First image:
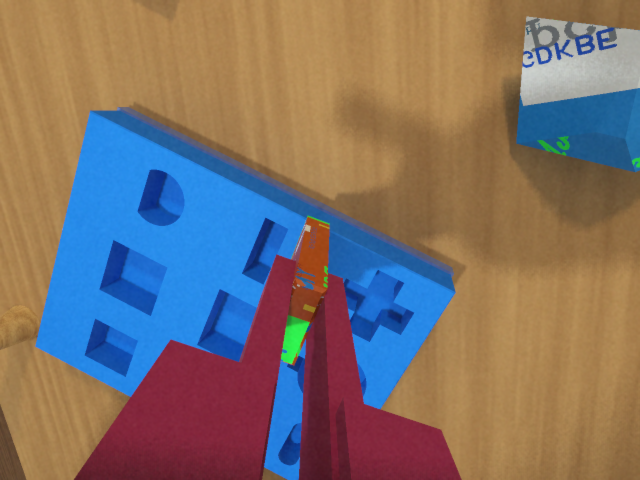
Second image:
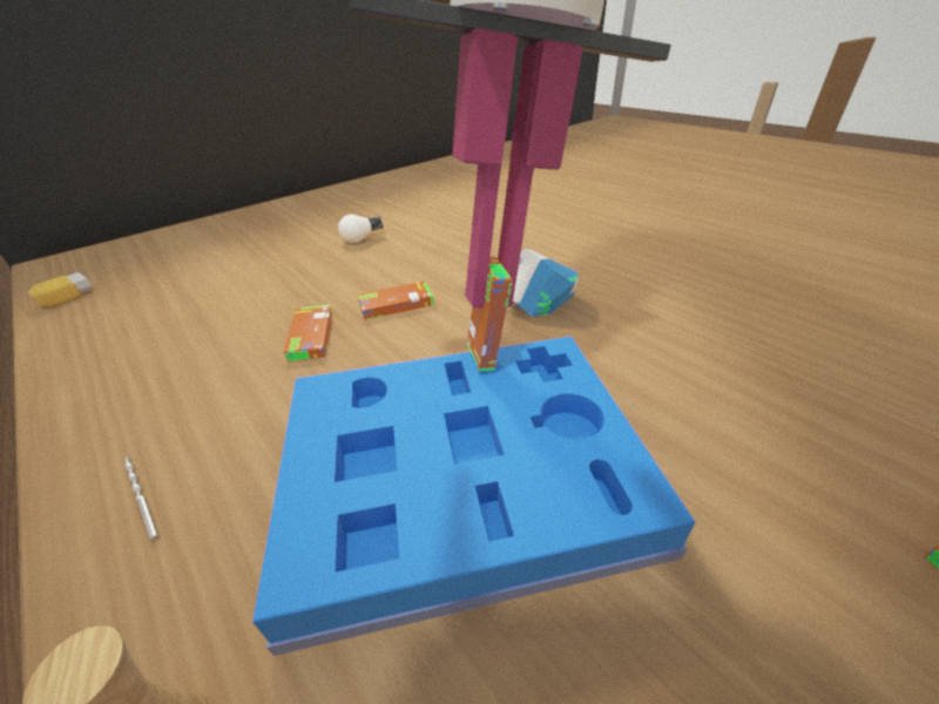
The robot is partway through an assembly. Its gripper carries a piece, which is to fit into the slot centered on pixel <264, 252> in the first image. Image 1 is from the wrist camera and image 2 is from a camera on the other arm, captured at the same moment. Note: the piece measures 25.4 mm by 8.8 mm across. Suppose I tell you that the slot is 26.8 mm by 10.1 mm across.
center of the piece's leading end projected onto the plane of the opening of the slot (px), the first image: [308, 246]
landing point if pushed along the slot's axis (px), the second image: [479, 360]
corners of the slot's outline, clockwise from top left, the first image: [265, 217], [288, 229], [263, 284], [241, 273]
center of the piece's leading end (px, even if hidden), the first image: [307, 248]

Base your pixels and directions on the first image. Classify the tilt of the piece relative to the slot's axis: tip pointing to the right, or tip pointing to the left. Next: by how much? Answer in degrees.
left, 9°

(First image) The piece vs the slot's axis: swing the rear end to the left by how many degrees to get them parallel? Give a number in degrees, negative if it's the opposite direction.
9

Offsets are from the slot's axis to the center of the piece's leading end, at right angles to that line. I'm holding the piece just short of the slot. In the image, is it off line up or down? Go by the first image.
up

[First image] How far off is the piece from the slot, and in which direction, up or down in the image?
4 mm up

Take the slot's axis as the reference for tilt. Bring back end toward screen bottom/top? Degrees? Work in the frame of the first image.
Toward screen top, 4°
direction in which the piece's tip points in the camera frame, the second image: [-0.13, 0.81, 0.57]
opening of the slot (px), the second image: [457, 377]

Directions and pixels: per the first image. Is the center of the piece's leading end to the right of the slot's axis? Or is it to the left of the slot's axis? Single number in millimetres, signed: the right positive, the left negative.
18
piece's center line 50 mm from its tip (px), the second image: [494, 276]
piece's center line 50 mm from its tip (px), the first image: [296, 315]
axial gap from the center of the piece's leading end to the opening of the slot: 2 mm
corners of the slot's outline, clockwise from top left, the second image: [443, 363], [461, 360], [471, 392], [451, 395]
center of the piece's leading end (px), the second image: [479, 357]
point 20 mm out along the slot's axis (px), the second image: [455, 347]

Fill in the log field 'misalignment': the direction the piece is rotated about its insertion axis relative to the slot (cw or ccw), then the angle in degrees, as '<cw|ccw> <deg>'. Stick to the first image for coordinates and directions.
ccw 3

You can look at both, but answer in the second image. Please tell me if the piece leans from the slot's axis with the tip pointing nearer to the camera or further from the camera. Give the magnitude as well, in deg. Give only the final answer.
nearer, 2°

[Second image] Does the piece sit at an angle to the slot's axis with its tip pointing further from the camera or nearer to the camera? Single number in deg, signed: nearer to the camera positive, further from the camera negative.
2
